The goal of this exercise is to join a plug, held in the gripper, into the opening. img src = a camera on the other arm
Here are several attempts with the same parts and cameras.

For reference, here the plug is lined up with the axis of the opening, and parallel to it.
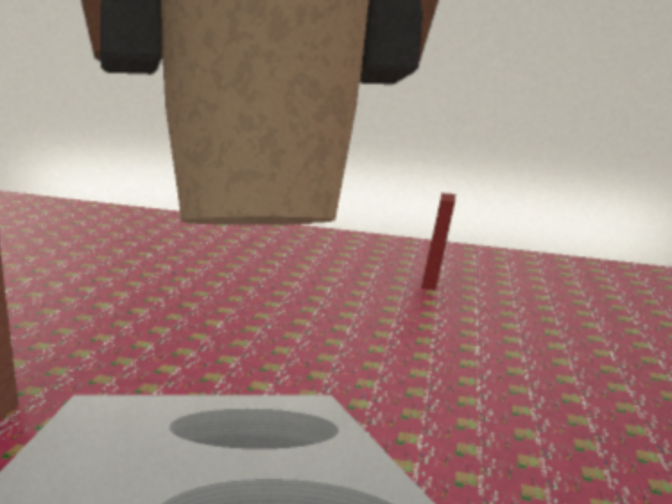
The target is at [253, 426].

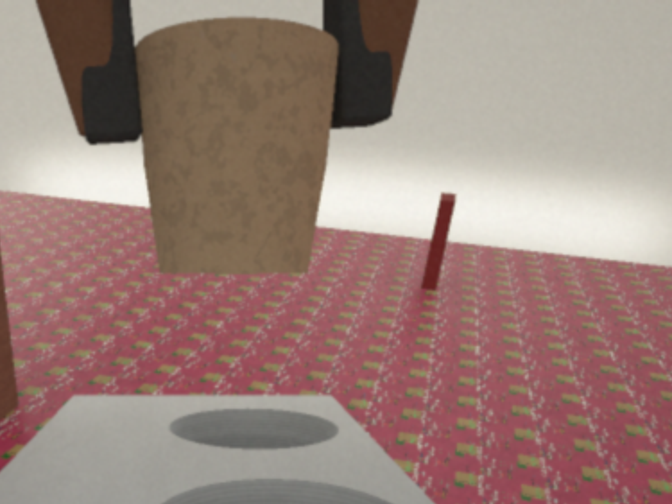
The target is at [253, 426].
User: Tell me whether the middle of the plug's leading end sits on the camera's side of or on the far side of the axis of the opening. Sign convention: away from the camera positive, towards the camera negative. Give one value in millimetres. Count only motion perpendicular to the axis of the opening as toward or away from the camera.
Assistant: 2
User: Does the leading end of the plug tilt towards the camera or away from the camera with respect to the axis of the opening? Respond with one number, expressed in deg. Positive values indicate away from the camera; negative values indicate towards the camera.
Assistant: 0
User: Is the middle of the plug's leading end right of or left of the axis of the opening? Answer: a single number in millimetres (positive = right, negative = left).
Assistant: -3
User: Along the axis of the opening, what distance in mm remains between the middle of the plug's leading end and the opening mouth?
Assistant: 22 mm

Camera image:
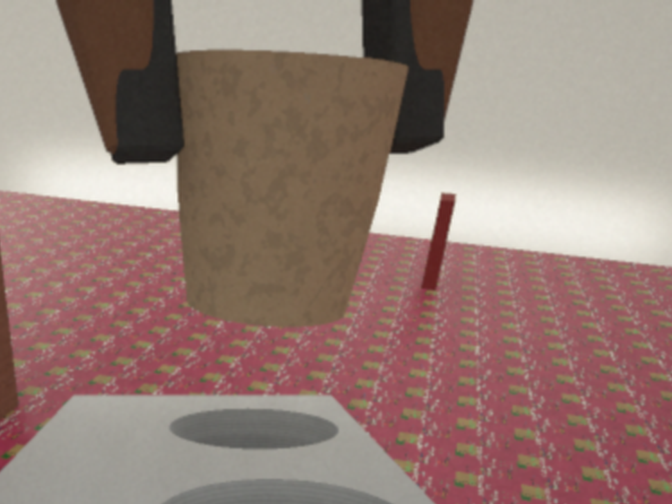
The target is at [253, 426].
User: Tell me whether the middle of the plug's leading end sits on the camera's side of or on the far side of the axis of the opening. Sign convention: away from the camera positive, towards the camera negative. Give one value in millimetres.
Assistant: -6
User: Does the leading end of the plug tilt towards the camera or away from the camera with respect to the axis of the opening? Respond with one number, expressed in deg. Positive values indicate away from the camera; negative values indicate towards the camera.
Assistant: 11
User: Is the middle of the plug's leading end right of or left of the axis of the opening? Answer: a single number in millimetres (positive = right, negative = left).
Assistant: 1
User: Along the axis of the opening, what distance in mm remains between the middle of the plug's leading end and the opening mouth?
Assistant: 18 mm

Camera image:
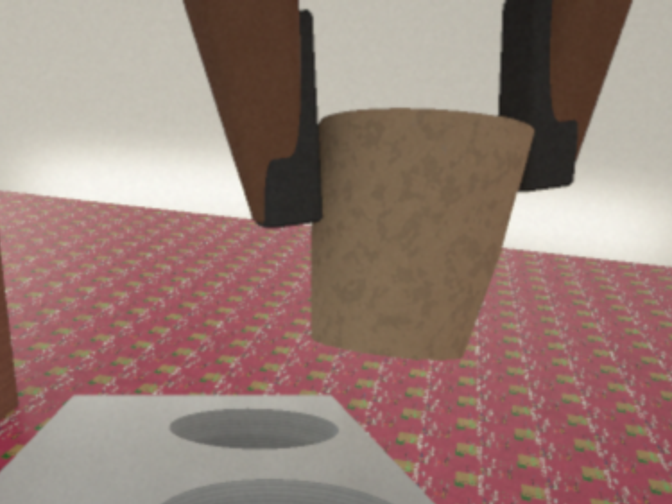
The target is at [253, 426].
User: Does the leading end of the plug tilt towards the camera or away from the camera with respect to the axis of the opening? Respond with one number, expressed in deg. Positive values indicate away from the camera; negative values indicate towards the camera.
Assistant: 1
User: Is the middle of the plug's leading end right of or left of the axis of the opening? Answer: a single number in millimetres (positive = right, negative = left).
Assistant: 19
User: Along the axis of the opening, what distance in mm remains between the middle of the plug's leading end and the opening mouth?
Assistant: 12 mm

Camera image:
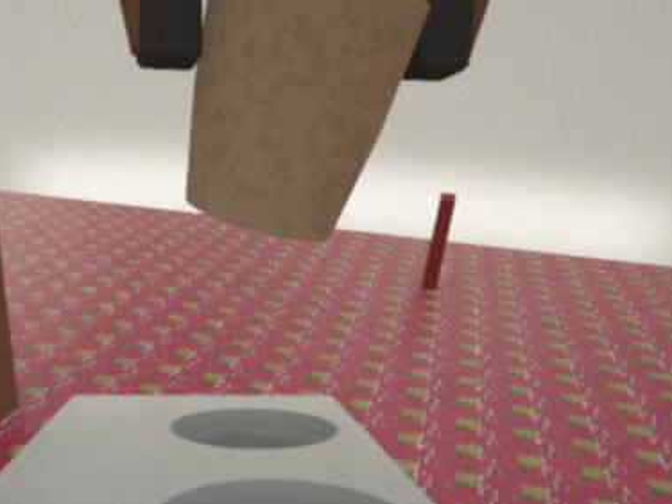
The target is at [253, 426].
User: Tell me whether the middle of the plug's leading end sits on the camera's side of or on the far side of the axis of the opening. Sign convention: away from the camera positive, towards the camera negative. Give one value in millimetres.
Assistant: 2
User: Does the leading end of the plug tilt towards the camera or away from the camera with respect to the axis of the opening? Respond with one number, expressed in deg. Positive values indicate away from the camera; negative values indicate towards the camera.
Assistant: 14
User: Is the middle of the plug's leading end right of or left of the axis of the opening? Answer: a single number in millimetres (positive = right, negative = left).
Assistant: 0
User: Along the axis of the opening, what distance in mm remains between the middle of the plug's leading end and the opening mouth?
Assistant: 30 mm

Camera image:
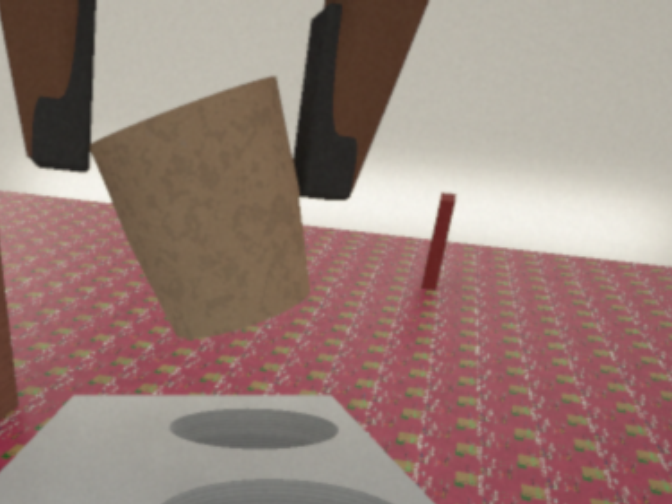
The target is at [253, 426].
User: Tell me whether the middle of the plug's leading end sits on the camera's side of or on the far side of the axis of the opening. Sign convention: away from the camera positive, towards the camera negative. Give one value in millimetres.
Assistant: 6
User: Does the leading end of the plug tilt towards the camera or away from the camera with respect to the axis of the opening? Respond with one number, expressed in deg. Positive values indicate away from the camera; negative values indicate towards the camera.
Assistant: 10
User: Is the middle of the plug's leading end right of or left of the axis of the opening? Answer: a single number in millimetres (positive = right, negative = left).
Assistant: -2
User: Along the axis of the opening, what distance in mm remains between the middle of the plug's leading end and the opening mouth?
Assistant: 17 mm

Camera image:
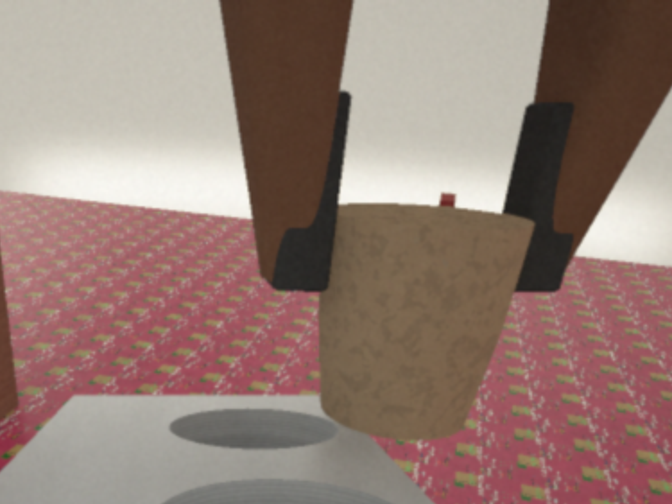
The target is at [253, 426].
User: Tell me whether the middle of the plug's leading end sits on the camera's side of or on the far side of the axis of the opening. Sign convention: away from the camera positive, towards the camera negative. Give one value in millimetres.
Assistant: 5
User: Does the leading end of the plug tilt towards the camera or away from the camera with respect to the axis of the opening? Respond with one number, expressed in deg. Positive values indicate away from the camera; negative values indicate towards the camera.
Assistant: 10
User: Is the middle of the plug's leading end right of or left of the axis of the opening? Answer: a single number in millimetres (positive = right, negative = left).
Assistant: 21
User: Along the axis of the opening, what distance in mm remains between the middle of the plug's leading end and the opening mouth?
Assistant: 2 mm

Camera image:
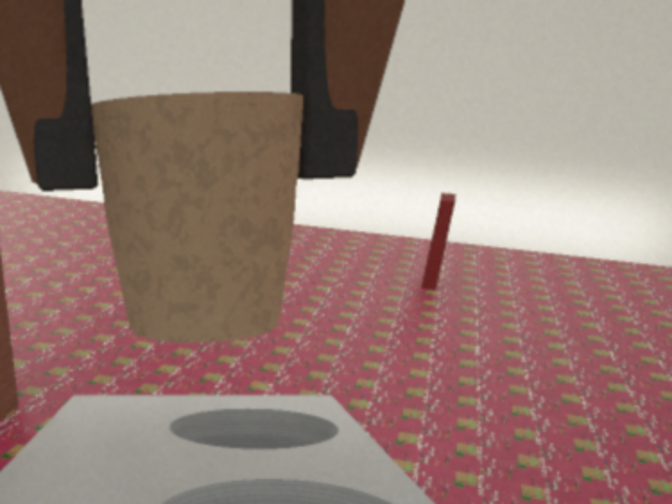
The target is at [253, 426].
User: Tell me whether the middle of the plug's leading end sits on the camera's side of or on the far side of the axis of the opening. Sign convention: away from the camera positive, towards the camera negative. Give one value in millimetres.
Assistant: -1
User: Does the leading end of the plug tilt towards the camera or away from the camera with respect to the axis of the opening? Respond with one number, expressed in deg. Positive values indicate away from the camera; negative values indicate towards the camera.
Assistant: 8
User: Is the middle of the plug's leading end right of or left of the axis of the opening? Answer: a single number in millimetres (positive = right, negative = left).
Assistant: -7
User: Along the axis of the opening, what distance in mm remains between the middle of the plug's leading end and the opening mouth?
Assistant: 15 mm
